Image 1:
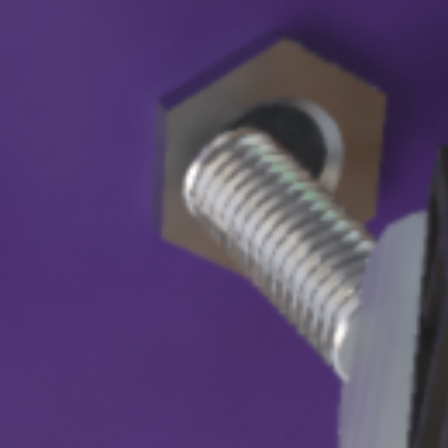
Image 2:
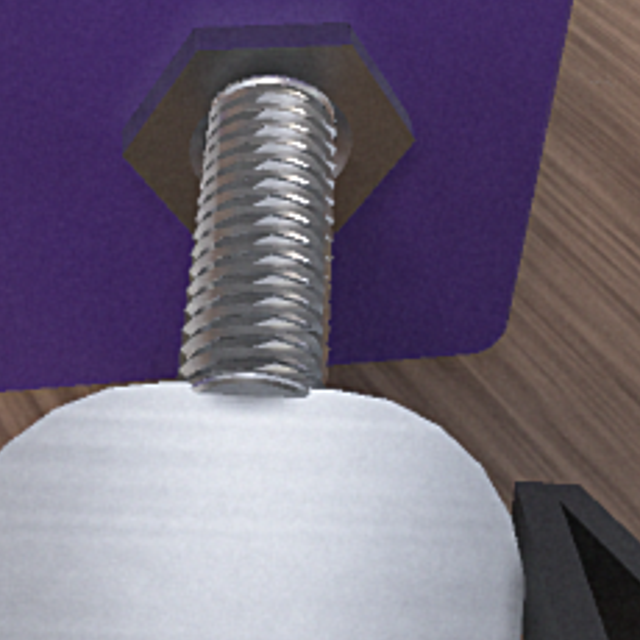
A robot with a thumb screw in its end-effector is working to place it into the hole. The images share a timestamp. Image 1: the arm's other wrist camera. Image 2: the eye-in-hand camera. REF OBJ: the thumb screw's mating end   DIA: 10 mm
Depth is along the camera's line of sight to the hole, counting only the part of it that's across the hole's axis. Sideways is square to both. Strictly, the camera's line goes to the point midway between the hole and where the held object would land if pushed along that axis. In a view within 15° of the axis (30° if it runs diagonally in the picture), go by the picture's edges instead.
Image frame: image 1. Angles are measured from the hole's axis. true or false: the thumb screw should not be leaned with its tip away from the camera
false

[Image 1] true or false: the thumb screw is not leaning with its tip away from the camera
true

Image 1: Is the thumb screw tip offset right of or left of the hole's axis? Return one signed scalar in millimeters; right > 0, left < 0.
-3.3

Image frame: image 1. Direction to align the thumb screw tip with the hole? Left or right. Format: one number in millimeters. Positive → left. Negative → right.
-3.3

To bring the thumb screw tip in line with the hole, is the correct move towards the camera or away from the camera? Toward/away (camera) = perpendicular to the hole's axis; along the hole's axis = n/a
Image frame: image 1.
Away

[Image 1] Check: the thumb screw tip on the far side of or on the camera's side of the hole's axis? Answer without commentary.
Camera's side
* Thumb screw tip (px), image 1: (232, 175)
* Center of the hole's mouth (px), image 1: (275, 166)
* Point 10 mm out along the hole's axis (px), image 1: (319, 210)
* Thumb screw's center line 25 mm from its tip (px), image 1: (382, 331)
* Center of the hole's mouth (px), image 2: (271, 147)
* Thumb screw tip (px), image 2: (273, 114)
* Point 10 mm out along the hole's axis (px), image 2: (284, 238)
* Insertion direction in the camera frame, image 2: [-0.16, -0.61, 0.78]
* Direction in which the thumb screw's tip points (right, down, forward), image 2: [0.00, -0.71, 0.70]
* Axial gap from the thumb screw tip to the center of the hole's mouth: 1.0 mm
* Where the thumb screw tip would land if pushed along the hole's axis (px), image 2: (271, 106)
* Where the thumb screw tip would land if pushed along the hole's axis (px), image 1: (228, 171)

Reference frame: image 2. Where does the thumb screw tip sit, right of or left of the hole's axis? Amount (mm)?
Right, 0.5 mm

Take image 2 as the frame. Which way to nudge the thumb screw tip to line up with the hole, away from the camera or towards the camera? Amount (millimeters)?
Away, 4.4 mm

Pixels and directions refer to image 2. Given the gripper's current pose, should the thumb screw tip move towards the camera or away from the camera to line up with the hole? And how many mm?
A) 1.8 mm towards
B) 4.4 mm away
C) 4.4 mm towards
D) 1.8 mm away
B
